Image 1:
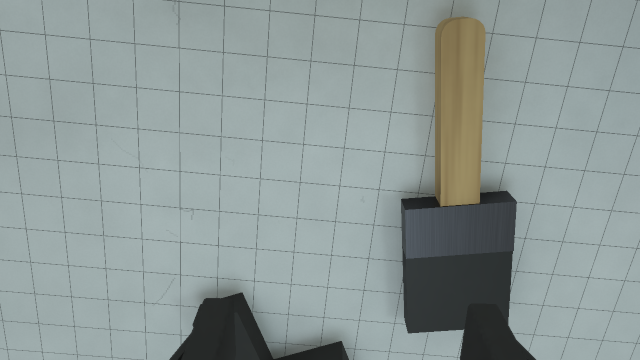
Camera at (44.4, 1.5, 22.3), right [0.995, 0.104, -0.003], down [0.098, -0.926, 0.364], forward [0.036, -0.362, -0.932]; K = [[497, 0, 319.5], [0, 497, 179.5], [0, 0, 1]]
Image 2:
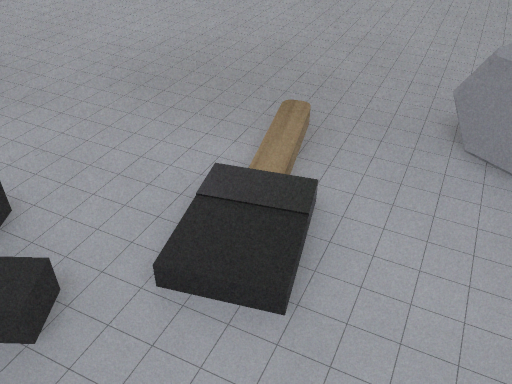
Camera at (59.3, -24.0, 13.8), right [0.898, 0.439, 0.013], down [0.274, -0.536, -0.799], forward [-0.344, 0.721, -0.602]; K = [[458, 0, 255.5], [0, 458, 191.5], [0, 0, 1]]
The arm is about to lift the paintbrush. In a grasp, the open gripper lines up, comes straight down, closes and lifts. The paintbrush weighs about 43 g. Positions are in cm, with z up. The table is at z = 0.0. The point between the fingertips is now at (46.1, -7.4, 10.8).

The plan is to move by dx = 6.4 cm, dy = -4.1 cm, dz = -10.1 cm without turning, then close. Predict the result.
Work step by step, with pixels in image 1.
Open fingertips: (390, 277) and (517, 280)
Their height above the table: 0.8 cm
Way in: clear.
The fingers overlap it by 0.4 cm from their tips.
Width at the pads: 5.2 cm
Once gripped, the pads press on it about 5° from head-on.
Weight: about 43 g
Center of mass: (456, 216), 3.4 cm horizontally from the middle of where it's gripped
The pads can hold that.
Answer: It's held firmly, and lifts cleanly.
